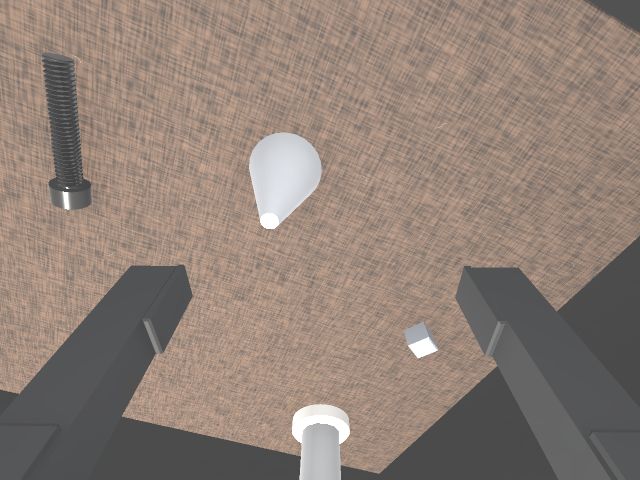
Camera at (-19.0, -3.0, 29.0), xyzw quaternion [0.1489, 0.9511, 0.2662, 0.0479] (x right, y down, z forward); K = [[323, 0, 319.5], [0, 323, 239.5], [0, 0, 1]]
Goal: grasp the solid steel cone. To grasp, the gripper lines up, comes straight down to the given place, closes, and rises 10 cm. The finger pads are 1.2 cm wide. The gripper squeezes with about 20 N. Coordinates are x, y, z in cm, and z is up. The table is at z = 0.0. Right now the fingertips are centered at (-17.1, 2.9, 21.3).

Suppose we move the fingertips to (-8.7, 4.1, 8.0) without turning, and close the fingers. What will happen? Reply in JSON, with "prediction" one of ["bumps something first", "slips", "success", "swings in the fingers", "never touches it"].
{"prediction": "bumps something first"}
